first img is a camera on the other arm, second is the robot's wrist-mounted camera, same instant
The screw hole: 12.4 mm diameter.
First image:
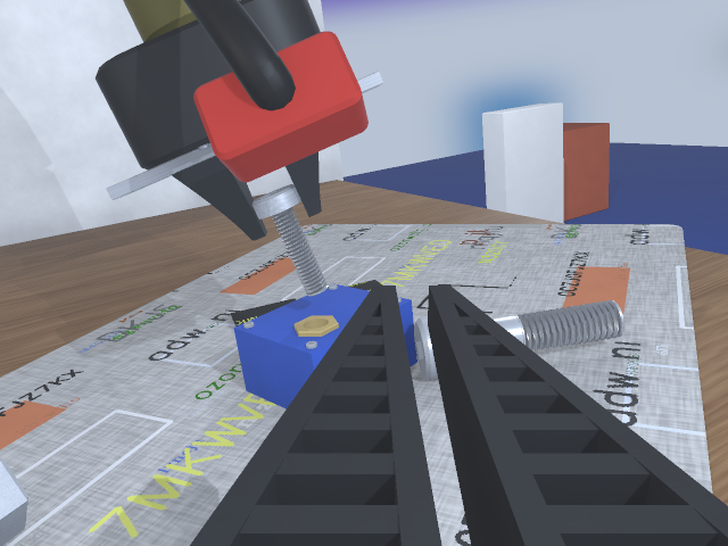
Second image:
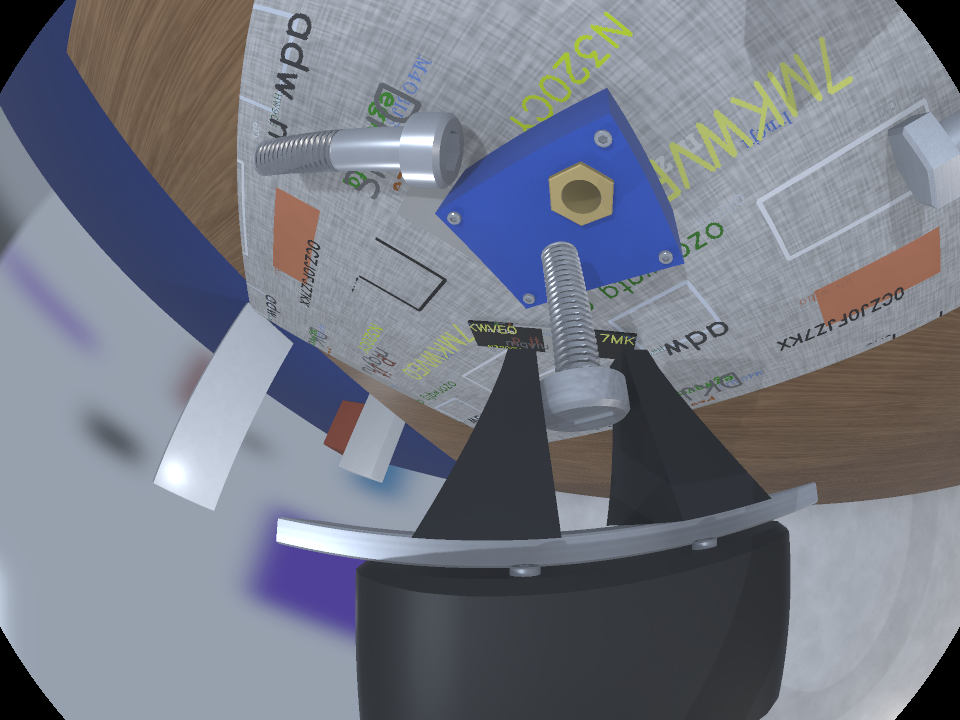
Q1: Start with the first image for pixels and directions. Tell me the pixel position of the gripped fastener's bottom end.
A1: [318, 291]
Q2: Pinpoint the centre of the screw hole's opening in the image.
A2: [315, 323]
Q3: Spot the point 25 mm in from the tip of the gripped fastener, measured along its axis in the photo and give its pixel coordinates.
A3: [297, 246]
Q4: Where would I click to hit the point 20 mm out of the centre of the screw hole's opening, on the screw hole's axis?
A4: [309, 284]
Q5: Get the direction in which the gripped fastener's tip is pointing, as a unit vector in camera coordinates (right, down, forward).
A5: [0.38, 0.89, 0.26]
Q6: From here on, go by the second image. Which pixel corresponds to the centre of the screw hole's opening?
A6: [581, 197]
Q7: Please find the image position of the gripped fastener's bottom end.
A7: [559, 254]
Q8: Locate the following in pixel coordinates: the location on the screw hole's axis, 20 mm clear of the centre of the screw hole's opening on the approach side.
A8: [576, 234]
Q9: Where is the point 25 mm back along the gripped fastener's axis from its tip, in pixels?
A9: [570, 319]
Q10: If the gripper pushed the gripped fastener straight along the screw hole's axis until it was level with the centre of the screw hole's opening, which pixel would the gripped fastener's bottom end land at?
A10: [563, 234]
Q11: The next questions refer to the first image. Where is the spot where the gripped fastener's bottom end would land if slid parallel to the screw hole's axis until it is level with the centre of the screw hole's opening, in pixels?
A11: [320, 310]
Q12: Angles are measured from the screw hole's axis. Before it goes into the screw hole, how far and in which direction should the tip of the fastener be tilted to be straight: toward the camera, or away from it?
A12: 4° away from the camera
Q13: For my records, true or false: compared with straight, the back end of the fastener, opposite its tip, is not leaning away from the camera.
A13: False
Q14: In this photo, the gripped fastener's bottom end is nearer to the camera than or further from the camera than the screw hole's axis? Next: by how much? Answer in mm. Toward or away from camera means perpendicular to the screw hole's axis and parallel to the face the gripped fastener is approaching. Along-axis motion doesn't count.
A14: further, 16.0 mm
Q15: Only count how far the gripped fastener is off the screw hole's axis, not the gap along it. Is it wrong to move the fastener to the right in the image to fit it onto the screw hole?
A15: Yes
